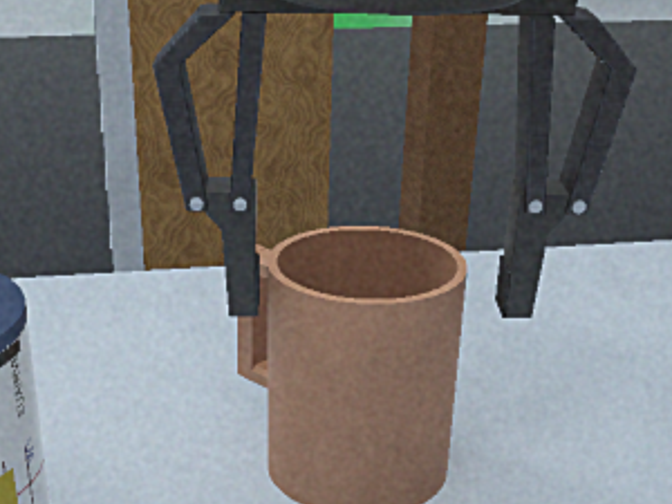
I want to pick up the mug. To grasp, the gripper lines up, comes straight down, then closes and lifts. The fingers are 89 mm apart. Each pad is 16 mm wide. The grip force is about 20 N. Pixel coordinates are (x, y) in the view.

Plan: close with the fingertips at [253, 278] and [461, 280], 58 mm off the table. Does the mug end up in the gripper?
No.
